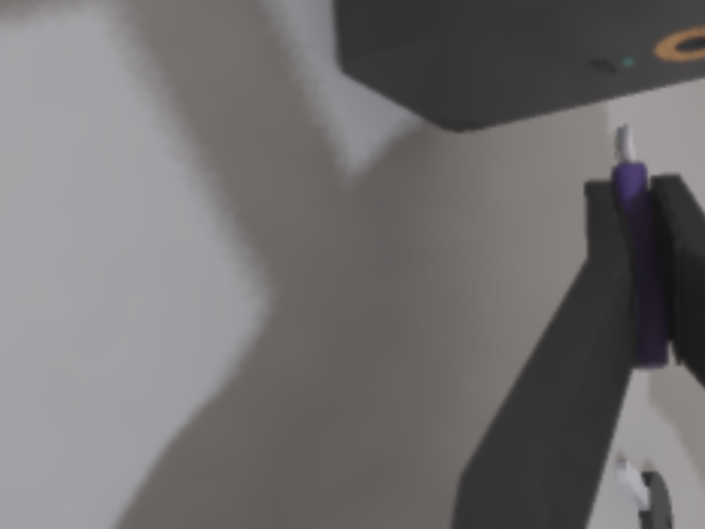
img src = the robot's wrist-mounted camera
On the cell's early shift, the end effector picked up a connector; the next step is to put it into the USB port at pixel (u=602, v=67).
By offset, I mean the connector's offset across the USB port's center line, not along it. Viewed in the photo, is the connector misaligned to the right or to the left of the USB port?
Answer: Right
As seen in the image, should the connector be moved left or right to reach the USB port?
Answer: Left
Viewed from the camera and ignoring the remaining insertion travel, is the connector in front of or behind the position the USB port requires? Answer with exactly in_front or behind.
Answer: behind
